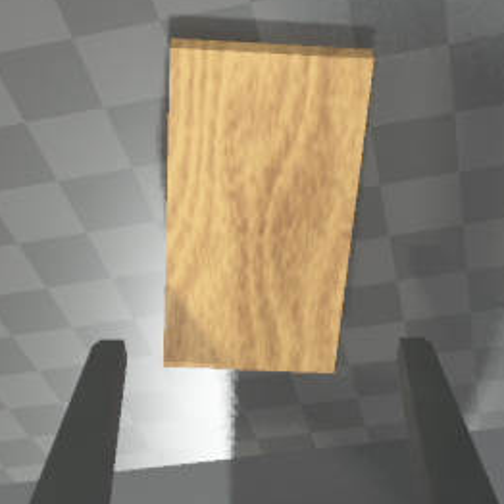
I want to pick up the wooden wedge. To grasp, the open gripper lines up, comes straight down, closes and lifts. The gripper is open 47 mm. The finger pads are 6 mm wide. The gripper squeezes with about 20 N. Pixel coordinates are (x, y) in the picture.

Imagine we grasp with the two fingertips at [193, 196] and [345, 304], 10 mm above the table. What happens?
A finger hits the wooden wedge on the way in.
